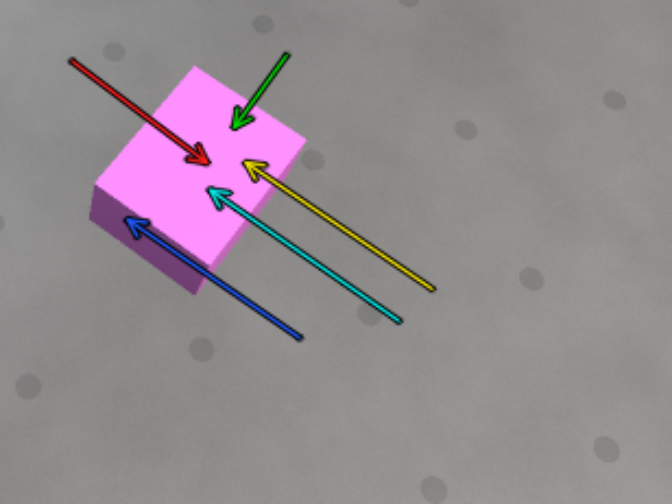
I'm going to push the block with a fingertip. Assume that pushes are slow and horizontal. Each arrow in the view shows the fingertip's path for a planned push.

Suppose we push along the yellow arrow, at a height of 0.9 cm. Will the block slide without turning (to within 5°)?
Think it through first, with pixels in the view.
The push goes from [432, 289] to [245, 162].
In the view, it goes mostly left.
The center of mass is at [194, 180]. Projected to the push's height, it's at [193, 185].
The push's line passes above the center of mass.
Pushing left, above the center of mass, turns it counterclockwise.
Answer: No.
